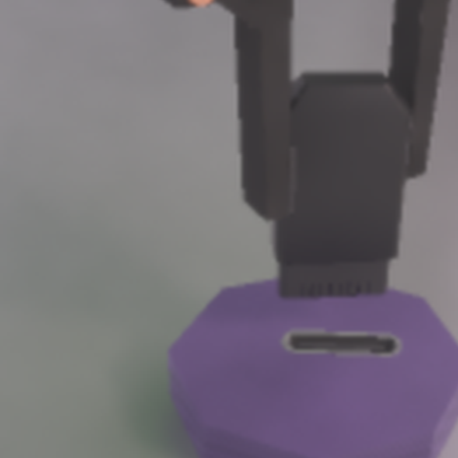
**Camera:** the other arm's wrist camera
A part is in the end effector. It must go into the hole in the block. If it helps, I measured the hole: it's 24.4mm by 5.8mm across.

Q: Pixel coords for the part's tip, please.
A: (332, 291)

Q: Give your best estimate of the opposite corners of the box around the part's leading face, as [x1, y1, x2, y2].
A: [277, 282, 386, 300]

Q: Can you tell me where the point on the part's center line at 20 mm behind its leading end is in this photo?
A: (337, 211)

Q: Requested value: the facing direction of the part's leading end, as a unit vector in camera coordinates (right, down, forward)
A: [-0.10, 0.80, 0.59]

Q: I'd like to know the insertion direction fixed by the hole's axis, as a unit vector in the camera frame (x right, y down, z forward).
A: [-0.10, 0.78, 0.62]

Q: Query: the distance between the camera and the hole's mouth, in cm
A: 28.4 cm

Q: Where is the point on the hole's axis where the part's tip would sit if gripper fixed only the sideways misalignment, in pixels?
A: (345, 294)

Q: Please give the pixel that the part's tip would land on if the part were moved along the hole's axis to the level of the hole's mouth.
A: (329, 340)

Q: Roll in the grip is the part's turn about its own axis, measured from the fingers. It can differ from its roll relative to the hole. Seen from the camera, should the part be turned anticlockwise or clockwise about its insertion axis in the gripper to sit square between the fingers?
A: Anticlockwise

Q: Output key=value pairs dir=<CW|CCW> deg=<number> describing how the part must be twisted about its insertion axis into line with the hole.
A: dir=CW deg=10

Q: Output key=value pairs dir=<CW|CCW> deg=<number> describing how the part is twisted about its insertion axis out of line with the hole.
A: dir=CCW deg=10

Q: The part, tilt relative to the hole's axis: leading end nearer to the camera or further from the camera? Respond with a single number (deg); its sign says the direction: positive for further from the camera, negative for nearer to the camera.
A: -2

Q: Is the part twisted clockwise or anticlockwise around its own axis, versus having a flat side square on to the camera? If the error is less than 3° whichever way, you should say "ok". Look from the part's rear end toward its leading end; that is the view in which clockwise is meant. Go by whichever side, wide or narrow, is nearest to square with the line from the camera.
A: Anticlockwise
